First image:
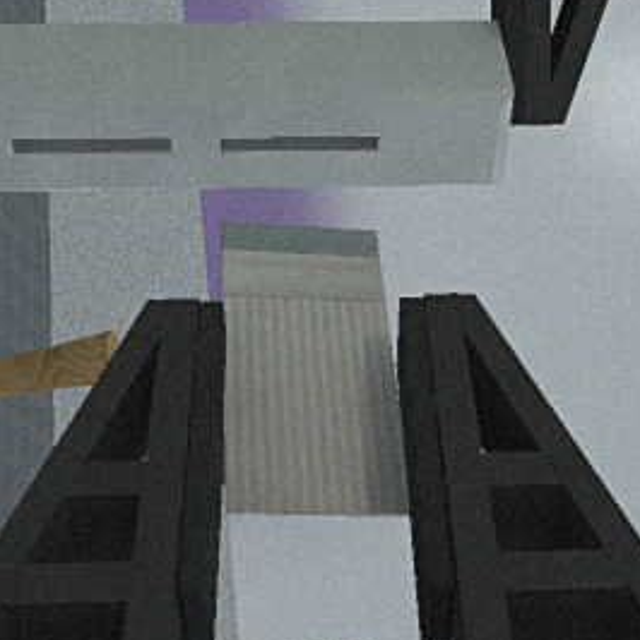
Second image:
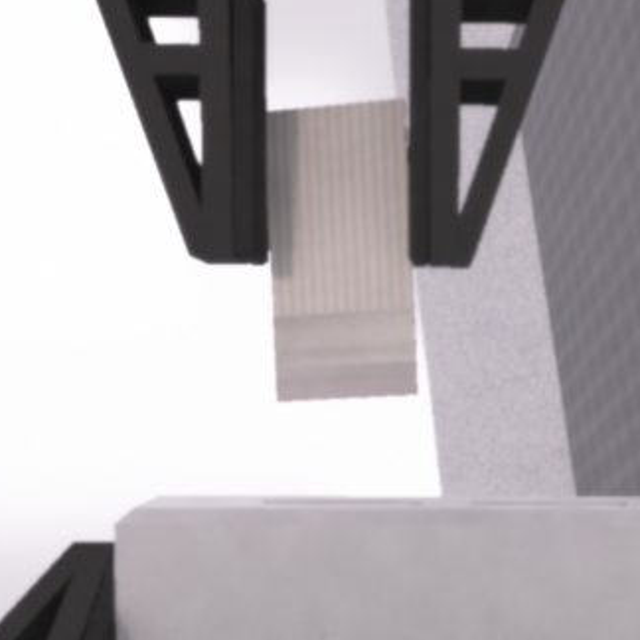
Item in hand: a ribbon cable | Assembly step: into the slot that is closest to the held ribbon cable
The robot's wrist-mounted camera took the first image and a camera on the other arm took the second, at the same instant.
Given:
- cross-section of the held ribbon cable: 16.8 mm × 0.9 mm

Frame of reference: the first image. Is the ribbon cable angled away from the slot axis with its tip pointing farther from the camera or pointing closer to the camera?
Closer
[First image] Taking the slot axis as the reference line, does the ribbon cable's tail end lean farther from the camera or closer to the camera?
Farther
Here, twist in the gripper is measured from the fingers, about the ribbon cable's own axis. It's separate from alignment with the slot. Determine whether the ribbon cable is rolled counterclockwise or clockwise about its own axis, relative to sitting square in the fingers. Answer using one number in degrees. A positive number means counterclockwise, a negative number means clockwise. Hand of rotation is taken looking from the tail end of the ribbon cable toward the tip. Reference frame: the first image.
-9
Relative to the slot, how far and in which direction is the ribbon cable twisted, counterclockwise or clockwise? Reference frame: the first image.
It's twisted 9° clockwise.
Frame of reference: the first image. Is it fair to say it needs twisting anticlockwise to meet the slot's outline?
Yes
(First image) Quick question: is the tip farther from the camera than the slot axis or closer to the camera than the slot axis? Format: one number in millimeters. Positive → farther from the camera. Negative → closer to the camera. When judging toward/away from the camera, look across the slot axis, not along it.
2
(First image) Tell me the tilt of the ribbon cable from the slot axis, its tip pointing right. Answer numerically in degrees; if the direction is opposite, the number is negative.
-3
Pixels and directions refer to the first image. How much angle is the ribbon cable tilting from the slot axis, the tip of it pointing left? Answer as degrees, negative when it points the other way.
3
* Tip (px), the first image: (299, 228)
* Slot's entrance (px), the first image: (299, 145)
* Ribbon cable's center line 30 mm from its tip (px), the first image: (317, 472)
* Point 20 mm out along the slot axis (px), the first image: (300, 267)
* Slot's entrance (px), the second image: (344, 502)
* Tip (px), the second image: (346, 399)
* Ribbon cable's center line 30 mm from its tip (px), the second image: (335, 140)
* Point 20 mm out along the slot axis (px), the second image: (343, 326)
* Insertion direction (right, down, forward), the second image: [-0.01, 1.00, 0.08]
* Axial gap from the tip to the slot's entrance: 12 mm
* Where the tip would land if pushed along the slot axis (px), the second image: (346, 499)
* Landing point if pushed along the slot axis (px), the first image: (298, 160)
